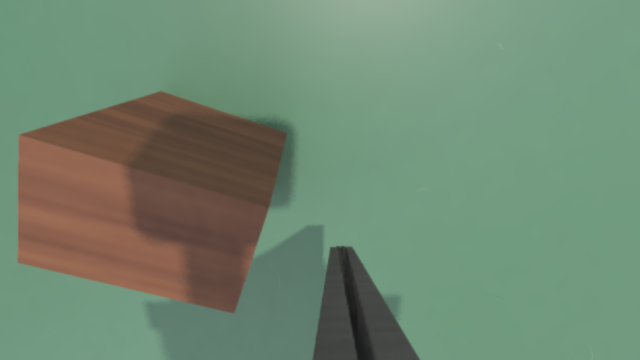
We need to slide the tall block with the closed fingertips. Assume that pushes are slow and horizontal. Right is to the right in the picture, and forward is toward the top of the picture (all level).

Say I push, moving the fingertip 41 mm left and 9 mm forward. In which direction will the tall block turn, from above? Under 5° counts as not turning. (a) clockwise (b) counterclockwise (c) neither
a

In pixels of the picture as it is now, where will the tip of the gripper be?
(218, 242)

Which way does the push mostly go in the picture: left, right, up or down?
left

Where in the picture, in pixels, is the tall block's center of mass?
(190, 179)

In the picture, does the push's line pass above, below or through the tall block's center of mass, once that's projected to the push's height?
Below it

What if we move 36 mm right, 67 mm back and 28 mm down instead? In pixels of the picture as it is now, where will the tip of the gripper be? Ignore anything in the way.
(403, 334)

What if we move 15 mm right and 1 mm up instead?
(383, 263)
